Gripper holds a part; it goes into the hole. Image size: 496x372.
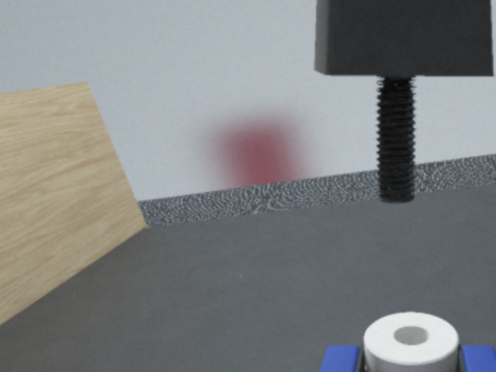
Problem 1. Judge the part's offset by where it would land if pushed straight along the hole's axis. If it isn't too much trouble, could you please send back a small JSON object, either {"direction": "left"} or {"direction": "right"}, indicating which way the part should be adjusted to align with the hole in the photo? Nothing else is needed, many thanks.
{"direction": "right"}
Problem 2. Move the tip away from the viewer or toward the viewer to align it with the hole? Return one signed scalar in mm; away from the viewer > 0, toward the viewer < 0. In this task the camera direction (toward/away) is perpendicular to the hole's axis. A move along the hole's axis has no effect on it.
-2.0
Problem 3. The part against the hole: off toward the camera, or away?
away
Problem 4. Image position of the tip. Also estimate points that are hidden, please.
(395, 198)
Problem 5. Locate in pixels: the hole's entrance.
(411, 335)
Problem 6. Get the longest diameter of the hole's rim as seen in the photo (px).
37 px
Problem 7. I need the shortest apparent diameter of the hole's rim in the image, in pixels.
20 px
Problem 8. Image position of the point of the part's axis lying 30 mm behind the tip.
(396, 34)
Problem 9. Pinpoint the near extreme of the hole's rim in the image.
(411, 345)
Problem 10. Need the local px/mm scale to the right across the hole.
4.4
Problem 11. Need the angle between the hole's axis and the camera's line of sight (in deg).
58°
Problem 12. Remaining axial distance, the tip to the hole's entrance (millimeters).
31.6 mm
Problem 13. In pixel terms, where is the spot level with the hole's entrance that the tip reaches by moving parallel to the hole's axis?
(395, 330)
